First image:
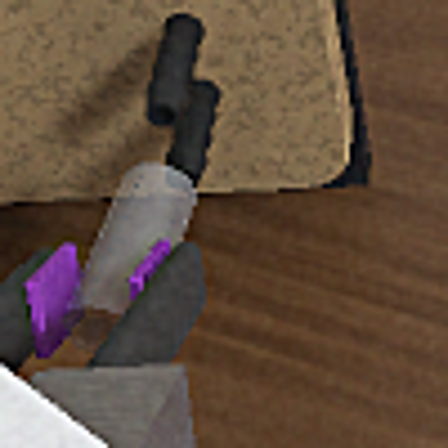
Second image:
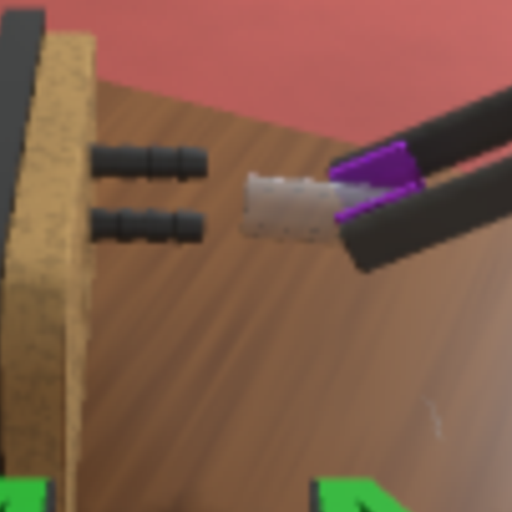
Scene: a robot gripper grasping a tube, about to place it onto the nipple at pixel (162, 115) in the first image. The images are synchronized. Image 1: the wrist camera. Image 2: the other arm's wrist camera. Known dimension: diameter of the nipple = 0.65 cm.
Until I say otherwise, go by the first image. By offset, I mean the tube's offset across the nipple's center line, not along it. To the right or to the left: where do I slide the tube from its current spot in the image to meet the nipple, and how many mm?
To the left, 2.2 mm
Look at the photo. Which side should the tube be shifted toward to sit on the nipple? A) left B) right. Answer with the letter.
A
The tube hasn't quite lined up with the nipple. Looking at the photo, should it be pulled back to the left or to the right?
It should be pulled back to the left.
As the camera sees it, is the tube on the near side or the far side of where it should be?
the far side
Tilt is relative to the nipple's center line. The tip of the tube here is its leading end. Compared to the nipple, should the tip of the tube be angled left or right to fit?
Left.
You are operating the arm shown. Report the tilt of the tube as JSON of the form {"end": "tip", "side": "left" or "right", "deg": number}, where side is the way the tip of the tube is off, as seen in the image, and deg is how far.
{"end": "tip", "side": "right", "deg": 6}
